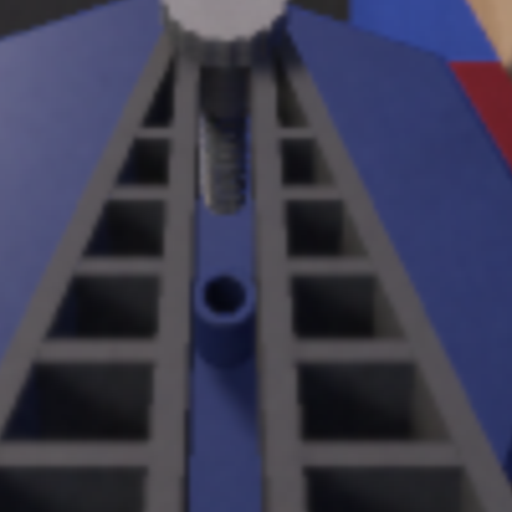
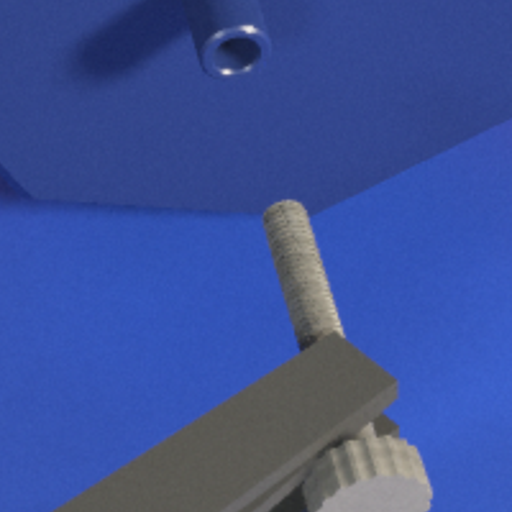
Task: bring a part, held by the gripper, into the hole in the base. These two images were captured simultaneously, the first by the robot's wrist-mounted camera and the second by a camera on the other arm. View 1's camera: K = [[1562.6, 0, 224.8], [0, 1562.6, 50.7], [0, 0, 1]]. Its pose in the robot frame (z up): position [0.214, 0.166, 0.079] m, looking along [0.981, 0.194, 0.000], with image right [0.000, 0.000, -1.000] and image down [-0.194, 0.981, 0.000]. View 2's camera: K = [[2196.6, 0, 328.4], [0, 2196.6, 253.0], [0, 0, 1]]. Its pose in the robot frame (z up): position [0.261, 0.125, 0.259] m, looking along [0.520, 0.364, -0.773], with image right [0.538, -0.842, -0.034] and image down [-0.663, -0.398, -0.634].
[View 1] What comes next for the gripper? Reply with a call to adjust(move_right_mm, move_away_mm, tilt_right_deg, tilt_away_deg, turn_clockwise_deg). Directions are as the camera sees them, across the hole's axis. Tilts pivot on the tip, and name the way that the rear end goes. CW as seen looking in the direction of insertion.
adjust(0.0, 0.1, 0, 0, 0)
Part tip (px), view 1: (225, 198)
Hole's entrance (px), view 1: (225, 295)
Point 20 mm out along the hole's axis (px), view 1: (225, 217)
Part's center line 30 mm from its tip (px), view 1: (225, 44)
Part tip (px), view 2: (283, 214)
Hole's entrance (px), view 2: (236, 56)
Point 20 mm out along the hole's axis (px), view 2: (274, 182)
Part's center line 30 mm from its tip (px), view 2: (350, 437)
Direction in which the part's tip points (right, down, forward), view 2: [-0.24, -0.75, 0.62]
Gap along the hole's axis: 24.7 mm
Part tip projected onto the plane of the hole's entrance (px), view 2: (235, 56)
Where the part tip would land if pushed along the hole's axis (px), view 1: (225, 295)
